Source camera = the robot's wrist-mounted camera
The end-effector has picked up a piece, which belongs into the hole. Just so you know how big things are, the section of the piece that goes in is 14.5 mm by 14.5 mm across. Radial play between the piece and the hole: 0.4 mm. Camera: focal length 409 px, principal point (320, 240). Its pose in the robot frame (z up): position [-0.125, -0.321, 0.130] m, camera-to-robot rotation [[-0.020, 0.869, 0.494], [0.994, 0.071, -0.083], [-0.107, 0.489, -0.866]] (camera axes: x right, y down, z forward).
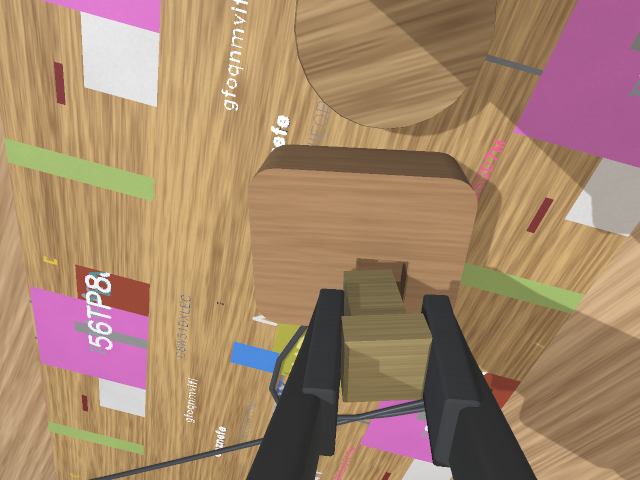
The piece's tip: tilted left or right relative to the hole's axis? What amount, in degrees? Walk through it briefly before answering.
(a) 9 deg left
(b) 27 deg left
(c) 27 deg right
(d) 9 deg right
Tip at (366, 289)
30 mm back along its center line: (383, 362)
If it were straight, that would be at (365, 362)
The difference has a component of 18.6 px right
At about 4.11 px/mm, that's 18.6 / 4.11 = 4.5 mm
Its rear end leans asin(4.5 / 30) = 9° that way, so its tip points left
Final answer: a
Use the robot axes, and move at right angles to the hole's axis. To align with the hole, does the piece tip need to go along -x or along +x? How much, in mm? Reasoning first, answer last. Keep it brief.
Move right ≈ 4.5 mm, along [-0.09, 1.00, 0.00]
Move to the far side ≈ -1.0 mm, along [1.00, 0.09, 0.00]
x: 4.5 × -0.09 + -1.0 × 1.0 = -1.4 mm
Final answer: -x, 1.4 mm
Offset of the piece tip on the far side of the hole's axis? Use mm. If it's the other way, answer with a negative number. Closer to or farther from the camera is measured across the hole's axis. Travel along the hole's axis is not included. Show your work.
Tip at (366, 289), hole at (380, 281)
Gap along the axis ≈ 2.8 mm
Pushed straight in, it lands at (366, 284)
Its miss has a component of 2.5 px to the far side
Scale that way ≈ 2.62 px/mm
Offset = 2.5 / 2.62 = 1.0 mm
Final answer: 1.0
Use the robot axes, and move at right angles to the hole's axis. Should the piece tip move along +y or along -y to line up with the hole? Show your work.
Move right ≈ 4.5 mm, along [-0.09, 1.00, 0.00]
Move to the far side ≈ -1.0 mm, along [1.00, 0.09, 0.00]
y: 4.5 × 1.0 + -1.0 × 0.09 = 4.4 mm
Final answer: +y
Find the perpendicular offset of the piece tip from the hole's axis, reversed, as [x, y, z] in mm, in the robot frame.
[-1.4, 4.4, 0.0]
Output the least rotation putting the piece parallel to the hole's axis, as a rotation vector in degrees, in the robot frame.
[9, 0, 0]
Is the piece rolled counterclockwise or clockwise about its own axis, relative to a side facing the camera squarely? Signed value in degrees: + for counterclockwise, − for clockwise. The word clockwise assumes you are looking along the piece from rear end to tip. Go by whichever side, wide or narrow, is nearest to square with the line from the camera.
-14
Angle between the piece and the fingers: 9 deg
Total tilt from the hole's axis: 9 deg
